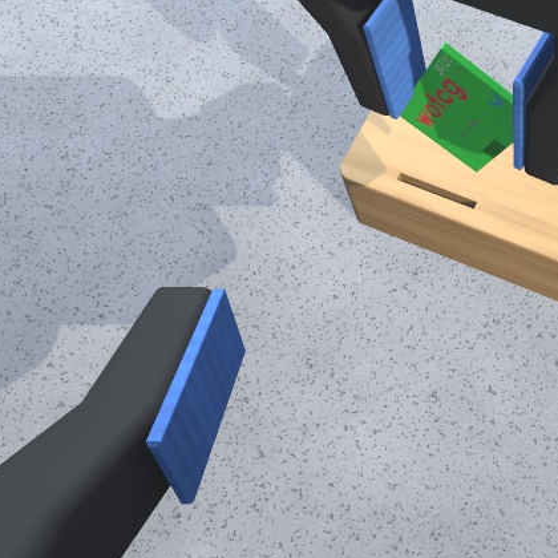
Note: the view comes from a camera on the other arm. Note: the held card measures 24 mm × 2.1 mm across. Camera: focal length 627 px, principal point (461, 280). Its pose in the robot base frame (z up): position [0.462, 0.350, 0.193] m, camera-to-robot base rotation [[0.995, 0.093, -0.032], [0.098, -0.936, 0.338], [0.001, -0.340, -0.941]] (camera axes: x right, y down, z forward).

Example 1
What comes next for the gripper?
Tilt the held card's back end 20.3° left and 11.9° farther from the camera, pivoting on its bottom. Turn it 5.3° counterclockwise, as seen from its back end. Shift the held card 2 mm left and 2 mm farther from the camera. Then slide it straight in.
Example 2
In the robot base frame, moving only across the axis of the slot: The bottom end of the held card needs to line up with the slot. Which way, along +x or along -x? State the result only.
-x
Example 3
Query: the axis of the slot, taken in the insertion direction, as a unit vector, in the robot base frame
[0.00, 0.00, -1.00]
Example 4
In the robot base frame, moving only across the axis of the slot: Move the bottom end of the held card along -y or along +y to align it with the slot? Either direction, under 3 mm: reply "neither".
neither
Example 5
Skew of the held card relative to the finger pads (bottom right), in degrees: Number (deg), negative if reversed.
-28.8
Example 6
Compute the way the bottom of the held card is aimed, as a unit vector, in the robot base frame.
[-0.37, 0.13, -0.92]
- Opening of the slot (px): (436, 190)
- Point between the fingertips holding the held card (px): (468, 119)
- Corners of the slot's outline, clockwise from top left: (400, 172), (477, 201), (473, 209), (396, 179)
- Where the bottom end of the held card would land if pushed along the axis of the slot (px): (442, 195)
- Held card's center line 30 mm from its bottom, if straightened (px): (434, 58)
